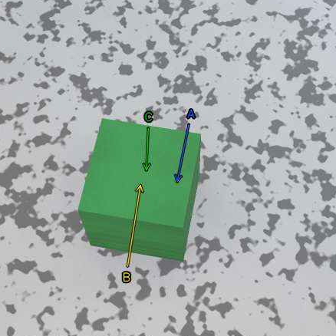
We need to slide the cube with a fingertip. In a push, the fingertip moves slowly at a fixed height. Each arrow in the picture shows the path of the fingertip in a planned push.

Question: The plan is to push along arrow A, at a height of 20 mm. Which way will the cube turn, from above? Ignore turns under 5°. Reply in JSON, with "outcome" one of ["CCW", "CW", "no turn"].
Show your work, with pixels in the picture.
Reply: The push goes from (188, 124) to (177, 181).
In the picture, it goes mostly down.
The center of mass is at (143, 191).
The push's line passes right of the center of mass.
Pushing down, right of the center of mass, turns it clockwise.
Answer: {"outcome": "CW"}
